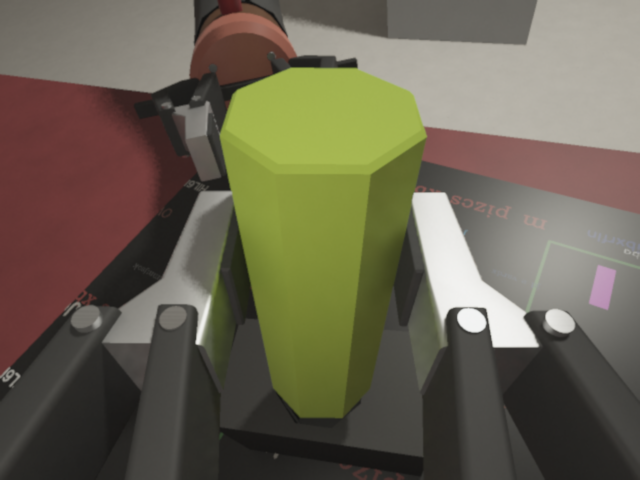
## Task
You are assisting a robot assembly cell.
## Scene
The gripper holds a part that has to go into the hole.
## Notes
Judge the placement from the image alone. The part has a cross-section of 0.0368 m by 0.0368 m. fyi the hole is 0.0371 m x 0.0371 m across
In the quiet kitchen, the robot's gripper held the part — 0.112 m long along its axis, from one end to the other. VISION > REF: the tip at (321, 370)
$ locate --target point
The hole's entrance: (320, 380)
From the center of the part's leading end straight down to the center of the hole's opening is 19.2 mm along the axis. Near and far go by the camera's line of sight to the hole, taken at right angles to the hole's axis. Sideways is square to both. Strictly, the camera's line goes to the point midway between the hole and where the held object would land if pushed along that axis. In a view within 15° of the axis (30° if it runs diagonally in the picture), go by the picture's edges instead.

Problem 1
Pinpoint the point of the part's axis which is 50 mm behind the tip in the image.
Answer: (322, 297)
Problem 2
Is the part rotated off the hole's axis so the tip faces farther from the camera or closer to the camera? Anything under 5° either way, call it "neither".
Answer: neither
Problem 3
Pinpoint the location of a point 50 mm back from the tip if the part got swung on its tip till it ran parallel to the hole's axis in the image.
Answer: (295, 313)
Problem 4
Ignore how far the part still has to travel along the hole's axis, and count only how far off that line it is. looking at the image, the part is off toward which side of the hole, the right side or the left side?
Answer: the right side
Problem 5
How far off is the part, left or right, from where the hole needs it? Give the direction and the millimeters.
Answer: 2.4 mm right
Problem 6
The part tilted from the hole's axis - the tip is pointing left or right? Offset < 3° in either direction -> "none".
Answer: Left
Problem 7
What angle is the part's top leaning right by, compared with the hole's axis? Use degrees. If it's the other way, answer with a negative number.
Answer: 11
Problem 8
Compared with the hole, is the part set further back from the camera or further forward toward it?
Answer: Further forward
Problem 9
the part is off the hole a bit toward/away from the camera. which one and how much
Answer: toward, 3.7 mm
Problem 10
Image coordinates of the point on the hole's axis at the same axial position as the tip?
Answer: (312, 365)
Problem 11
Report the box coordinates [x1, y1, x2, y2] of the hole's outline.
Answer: [277, 338, 363, 427]
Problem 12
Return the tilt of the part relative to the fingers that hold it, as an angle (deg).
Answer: 90°
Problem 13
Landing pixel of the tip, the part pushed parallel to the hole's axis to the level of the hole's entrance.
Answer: (328, 385)
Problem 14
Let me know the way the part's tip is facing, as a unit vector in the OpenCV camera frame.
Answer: [0.00, 0.68, 0.73]
